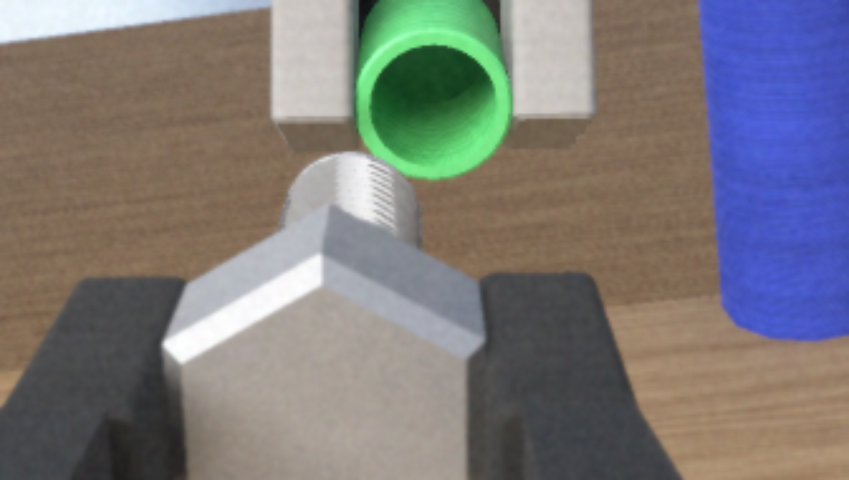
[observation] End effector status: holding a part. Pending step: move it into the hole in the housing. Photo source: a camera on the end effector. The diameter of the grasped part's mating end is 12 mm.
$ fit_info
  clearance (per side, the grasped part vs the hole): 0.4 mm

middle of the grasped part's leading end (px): (351, 216)
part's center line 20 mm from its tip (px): (341, 300)
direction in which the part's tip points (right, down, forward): [0.02, -0.29, 0.96]
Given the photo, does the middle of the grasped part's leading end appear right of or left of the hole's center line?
left
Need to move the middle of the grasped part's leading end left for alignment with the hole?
no
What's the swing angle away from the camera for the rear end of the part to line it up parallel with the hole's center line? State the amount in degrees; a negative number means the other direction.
4
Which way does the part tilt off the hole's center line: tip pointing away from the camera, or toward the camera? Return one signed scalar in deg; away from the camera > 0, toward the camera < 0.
4
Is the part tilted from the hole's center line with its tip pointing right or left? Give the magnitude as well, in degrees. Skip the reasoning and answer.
0°
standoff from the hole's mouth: 25 mm
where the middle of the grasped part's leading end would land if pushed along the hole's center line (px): (360, 126)
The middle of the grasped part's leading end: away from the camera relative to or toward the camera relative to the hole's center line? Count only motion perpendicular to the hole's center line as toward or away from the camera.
away
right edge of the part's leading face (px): (419, 217)
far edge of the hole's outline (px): (431, 166)
